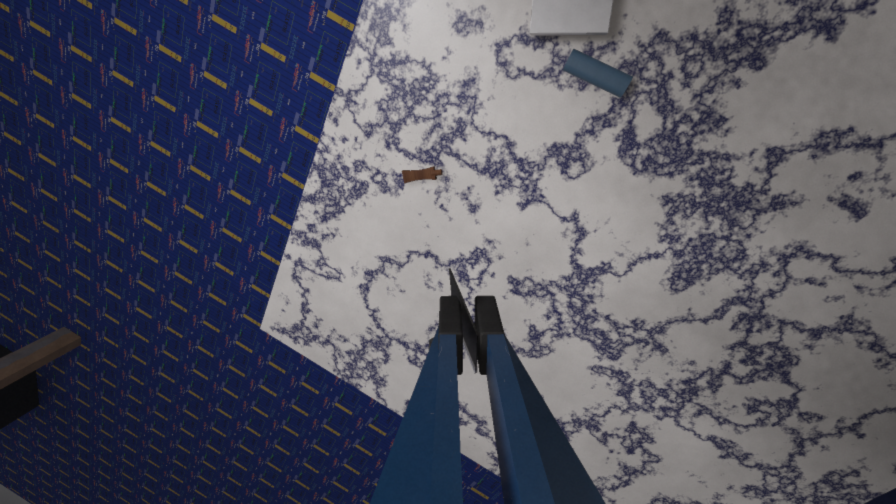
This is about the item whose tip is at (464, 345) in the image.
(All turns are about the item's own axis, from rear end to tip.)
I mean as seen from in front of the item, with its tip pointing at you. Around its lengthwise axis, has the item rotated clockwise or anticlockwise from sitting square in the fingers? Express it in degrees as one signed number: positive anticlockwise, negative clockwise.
-20
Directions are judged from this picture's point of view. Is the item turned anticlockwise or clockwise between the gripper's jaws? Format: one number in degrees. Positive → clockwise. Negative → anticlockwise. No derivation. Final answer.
-20
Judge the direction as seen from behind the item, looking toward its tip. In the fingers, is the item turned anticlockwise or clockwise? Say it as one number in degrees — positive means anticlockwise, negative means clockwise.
20
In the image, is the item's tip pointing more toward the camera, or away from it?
Away
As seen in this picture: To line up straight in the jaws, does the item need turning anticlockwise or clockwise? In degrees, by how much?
20° clockwise
